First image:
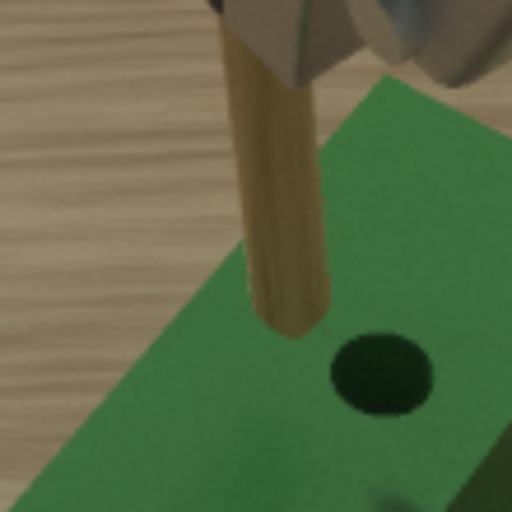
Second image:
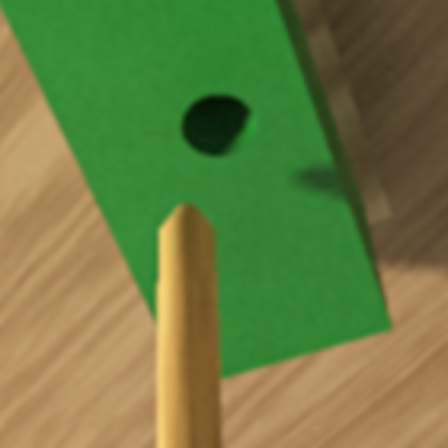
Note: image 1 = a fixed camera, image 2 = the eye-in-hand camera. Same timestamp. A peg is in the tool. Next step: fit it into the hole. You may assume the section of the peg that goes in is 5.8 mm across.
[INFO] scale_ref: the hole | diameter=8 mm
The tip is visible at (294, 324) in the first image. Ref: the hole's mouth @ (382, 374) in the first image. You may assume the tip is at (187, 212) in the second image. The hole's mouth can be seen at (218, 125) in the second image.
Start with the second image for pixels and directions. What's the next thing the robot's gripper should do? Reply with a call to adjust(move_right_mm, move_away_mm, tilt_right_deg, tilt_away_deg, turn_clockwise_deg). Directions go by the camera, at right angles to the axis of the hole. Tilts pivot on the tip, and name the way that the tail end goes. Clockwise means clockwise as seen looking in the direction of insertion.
adjust(4.0, -6.0, 2, -7, 0)
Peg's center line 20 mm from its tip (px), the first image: (277, 164)
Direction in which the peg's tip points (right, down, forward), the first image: [0.05, 0.59, 0.80]
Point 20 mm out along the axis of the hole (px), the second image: (229, 237)
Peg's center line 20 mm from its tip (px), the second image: (189, 354)
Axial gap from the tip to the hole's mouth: 7.1 mm
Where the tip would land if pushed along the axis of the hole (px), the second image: (184, 174)
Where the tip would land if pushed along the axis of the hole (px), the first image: (288, 381)
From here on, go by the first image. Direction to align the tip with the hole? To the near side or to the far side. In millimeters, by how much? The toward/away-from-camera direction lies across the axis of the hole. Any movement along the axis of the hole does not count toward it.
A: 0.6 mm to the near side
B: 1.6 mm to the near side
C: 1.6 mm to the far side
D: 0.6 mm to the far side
C
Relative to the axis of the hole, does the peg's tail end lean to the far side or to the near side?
Near side
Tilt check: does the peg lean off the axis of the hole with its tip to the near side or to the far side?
Far side
